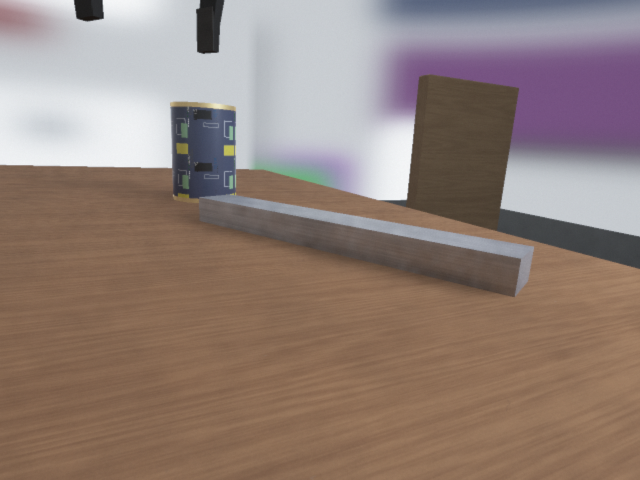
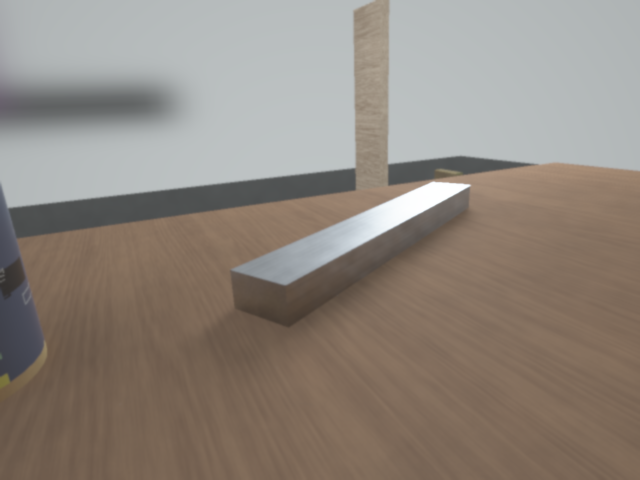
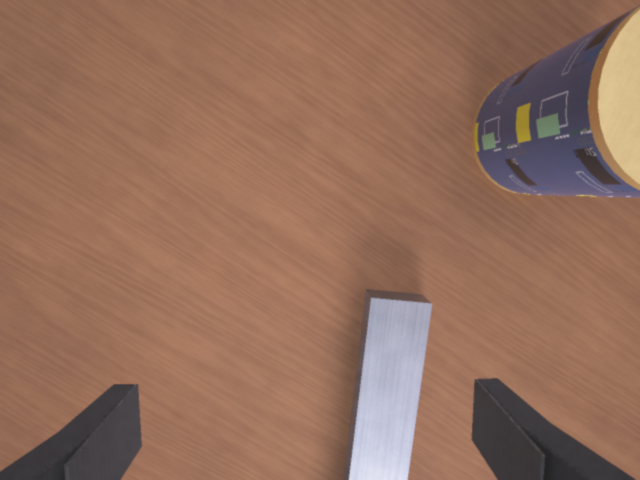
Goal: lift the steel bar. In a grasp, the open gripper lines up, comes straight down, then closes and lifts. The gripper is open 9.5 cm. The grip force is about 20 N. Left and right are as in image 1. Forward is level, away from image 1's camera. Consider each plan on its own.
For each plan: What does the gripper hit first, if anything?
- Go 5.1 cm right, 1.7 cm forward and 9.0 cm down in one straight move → Nothing
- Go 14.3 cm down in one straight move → The steel bar
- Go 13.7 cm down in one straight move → The steel bar
